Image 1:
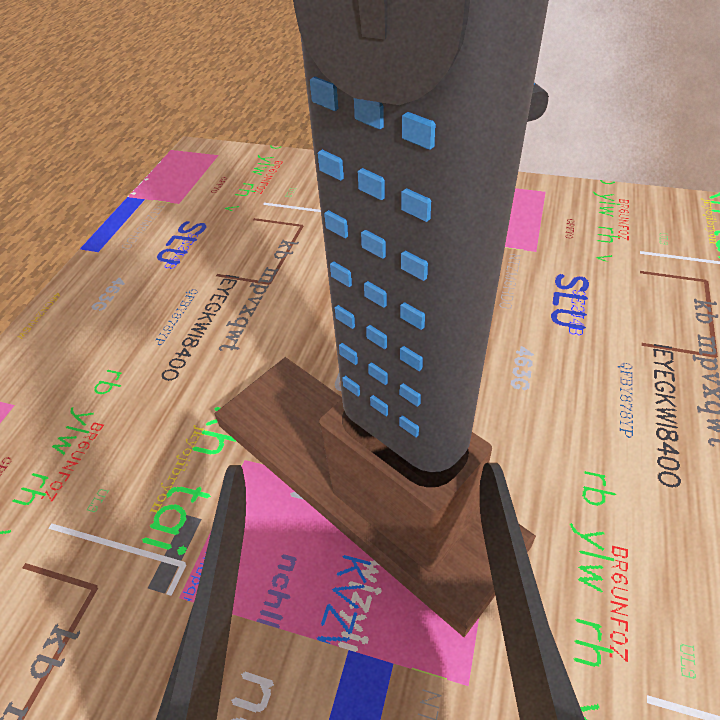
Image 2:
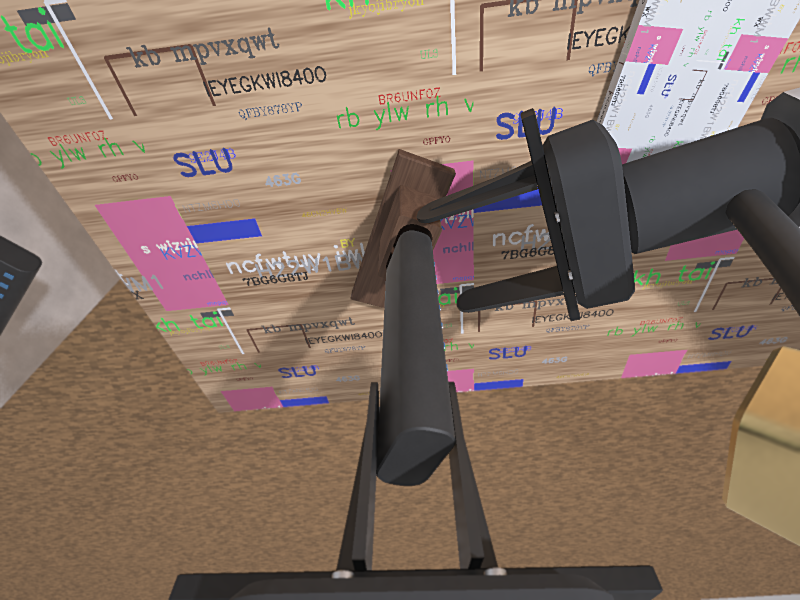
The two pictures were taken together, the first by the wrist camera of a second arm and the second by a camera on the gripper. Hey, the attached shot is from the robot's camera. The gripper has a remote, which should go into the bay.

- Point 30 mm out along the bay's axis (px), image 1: (403,364)
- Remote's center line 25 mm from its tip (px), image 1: (406,359)
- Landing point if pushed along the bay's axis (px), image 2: (408,252)

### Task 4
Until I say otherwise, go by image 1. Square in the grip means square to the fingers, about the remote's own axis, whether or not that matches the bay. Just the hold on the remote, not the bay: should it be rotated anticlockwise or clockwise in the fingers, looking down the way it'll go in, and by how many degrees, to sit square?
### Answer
Anticlockwise, 19°

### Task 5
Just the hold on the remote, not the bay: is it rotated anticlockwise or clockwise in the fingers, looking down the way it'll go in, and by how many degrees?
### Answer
Clockwise, 19°
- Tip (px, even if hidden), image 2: (408,258)
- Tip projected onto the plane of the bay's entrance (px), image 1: (404,433)
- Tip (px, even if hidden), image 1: (404,420)
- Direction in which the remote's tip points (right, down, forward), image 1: [0.05, 0.65, 0.76]
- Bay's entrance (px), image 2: (408,253)
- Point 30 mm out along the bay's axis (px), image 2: (409,283)

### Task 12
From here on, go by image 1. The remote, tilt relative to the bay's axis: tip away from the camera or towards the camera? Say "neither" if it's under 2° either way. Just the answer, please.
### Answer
neither
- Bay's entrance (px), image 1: (403,433)

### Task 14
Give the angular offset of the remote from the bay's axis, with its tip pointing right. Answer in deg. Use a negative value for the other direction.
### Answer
-1
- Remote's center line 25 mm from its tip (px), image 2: (409,284)

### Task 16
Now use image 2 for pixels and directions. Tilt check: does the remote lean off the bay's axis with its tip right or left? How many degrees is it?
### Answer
0°

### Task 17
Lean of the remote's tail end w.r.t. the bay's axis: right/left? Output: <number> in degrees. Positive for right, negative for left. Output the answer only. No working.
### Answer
0
